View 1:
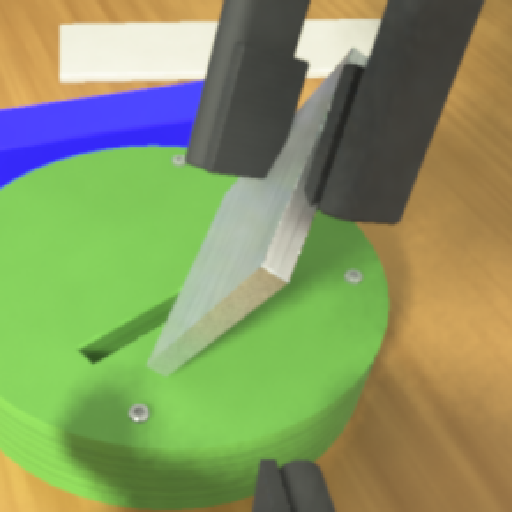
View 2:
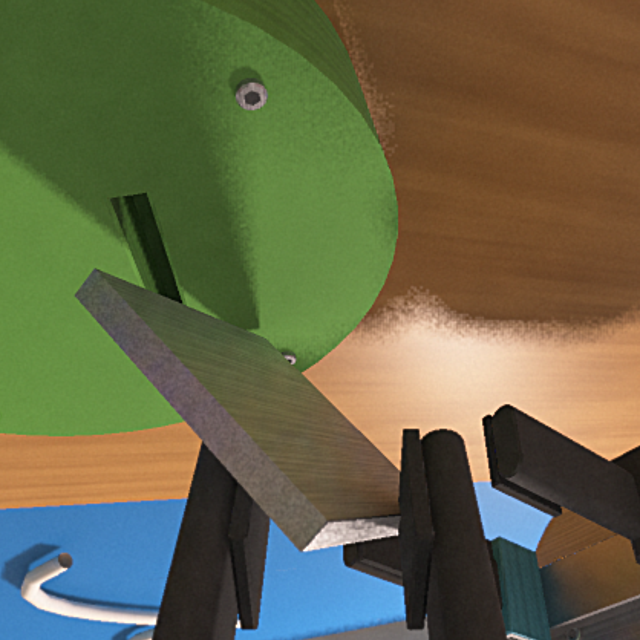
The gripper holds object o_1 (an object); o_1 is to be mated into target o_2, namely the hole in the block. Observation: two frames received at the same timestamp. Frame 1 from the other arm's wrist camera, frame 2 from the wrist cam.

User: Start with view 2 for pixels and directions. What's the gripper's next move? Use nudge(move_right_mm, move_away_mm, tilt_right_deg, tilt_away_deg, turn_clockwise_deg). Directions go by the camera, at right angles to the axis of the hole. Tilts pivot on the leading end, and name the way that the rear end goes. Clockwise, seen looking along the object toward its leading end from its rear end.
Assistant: nudge(-3.2, 3.9, -29, 5, 31)
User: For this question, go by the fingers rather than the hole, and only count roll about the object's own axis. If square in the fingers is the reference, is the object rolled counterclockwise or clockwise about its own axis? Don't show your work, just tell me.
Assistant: counterclockwise
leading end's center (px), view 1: (197, 281)
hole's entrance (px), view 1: (171, 305)
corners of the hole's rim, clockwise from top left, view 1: (78, 347), (239, 256), (255, 267), (93, 361)
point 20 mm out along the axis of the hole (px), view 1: (177, 232)
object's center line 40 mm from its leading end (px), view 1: (298, 181)
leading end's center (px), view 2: (186, 320)
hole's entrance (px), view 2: (164, 298)
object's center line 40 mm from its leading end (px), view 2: (350, 490)
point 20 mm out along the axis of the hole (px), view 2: (176, 397)
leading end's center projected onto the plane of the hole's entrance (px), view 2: (181, 282)
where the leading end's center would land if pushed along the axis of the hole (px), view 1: (193, 307)
